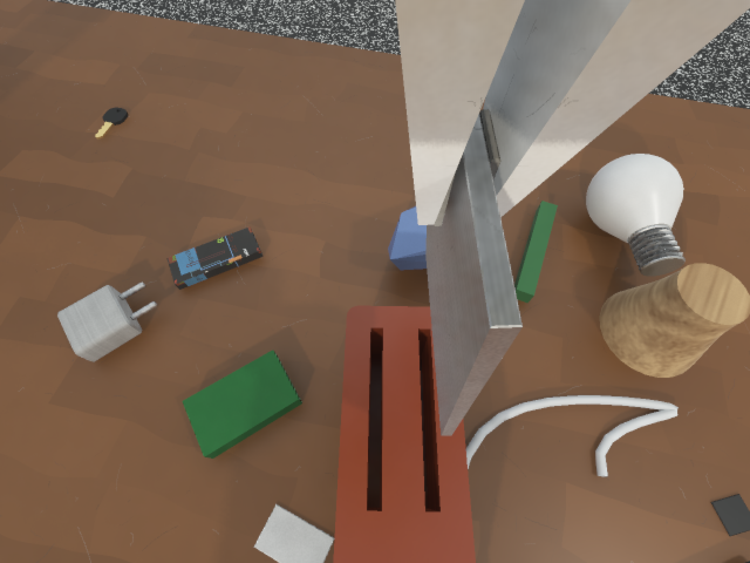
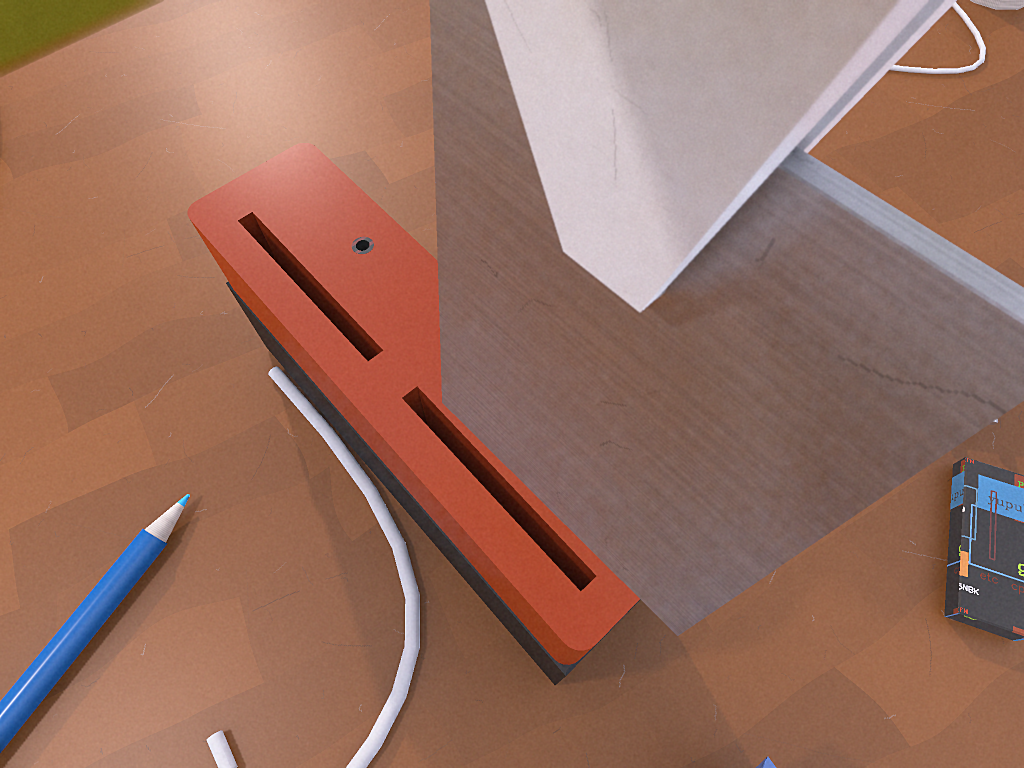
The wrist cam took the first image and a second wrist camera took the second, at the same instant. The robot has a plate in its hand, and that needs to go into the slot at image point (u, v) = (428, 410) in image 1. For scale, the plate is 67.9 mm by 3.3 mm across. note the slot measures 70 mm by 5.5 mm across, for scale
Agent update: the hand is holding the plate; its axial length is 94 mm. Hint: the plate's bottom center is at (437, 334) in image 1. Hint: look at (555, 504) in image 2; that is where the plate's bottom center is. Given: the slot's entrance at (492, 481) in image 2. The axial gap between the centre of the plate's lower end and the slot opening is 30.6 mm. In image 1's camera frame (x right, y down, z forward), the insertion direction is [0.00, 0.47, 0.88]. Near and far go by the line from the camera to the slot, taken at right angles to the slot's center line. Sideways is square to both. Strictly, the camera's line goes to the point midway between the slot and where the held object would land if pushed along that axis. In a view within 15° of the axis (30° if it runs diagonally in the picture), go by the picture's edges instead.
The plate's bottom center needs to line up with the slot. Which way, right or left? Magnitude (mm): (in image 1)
9.7 mm right

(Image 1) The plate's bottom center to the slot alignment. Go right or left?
Right

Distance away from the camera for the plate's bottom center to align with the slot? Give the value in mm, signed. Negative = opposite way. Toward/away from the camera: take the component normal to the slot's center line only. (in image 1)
-18.5

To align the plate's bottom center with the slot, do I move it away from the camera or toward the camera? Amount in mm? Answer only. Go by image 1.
18.5 mm toward

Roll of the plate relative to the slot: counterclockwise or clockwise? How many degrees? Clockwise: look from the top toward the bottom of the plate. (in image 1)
1 deg counterclockwise

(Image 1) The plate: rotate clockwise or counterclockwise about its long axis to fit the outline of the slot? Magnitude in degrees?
1 deg clockwise

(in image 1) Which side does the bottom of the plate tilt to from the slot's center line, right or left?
Right

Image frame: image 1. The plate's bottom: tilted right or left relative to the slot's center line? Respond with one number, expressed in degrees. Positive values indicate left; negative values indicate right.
-5

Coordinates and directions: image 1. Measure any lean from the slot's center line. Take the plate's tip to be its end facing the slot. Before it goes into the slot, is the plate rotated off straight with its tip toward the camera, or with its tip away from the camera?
It's rotated with its tip away from the camera.

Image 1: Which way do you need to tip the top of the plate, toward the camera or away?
away
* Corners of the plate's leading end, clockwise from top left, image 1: (425, 253), (434, 253), (451, 435), (440, 436)
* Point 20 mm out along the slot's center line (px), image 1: (435, 400)
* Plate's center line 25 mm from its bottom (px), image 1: (440, 305)
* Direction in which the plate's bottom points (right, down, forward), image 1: [0.09, 0.47, 0.88]
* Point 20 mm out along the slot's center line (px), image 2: (491, 452)
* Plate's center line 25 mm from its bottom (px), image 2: (574, 452)
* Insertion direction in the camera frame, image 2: [-0.01, 0.46, 0.89]
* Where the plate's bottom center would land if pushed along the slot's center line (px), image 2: (547, 541)
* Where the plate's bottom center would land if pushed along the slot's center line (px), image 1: (426, 359)

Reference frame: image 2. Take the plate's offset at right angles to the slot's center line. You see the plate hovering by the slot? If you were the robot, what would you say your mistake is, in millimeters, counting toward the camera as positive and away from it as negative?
+14.9 mm
